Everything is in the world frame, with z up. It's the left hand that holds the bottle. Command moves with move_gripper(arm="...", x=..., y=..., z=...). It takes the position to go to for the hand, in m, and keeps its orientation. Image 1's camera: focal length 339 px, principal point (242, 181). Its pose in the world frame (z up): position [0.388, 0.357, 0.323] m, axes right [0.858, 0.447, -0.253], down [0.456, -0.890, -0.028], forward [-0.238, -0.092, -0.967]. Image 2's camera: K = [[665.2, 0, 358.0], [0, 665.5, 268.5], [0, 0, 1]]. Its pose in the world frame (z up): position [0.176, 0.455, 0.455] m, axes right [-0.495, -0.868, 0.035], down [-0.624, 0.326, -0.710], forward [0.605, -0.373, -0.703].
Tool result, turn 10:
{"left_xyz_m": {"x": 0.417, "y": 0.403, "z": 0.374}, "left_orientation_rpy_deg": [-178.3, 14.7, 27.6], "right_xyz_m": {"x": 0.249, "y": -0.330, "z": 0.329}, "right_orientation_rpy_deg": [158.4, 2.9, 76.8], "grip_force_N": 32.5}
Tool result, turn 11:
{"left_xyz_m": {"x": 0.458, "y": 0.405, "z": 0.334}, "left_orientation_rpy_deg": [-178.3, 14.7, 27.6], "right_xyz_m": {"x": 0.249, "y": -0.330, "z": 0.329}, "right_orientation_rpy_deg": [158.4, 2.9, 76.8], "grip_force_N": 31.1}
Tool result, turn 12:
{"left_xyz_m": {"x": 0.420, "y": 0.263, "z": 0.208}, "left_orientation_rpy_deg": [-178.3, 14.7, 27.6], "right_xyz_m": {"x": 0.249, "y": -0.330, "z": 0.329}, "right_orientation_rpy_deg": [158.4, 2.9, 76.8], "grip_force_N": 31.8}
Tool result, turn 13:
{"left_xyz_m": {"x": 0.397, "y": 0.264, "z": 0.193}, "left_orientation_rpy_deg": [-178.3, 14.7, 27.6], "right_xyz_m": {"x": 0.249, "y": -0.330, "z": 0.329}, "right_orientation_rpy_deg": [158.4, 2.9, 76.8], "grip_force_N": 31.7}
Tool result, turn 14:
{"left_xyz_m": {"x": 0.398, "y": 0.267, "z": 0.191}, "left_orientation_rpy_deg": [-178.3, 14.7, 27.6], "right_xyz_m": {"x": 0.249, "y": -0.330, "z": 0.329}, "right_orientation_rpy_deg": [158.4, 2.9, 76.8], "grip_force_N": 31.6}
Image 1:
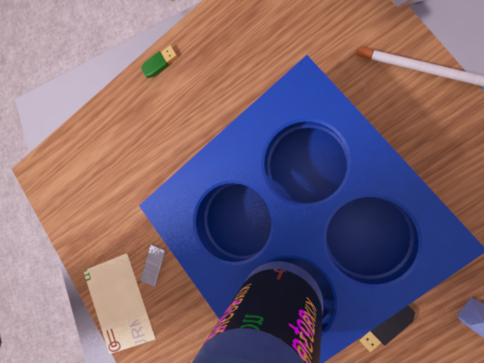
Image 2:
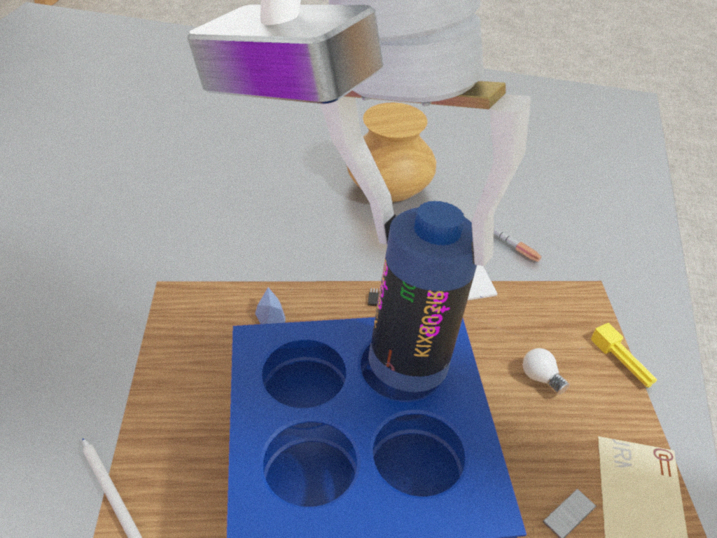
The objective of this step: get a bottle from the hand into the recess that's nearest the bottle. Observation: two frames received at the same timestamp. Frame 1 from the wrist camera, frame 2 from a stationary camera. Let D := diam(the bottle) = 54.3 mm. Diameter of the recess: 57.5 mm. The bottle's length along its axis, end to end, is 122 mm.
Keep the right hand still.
move_gripper(arm="right", x=0.249, y=-0.330, z=0.329)
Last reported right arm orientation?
[158.4, 2.9, 76.8]
